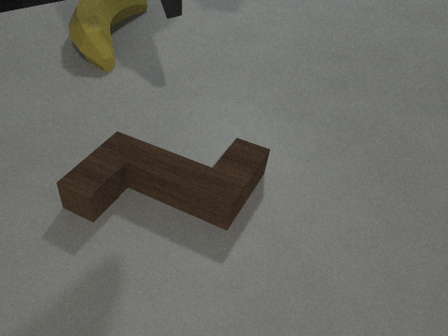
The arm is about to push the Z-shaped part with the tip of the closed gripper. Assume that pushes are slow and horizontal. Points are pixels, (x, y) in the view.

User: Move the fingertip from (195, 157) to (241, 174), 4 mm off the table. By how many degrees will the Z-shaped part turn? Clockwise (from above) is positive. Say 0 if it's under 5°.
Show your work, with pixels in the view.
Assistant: In the view, it goes mostly right.
The center of mass is at (168, 178). Projected to the push's height, it's at (168, 183).
The push's line passes above the center of mass.
Pushing right, above the center of mass, turns it clockwise.
Answer: 12
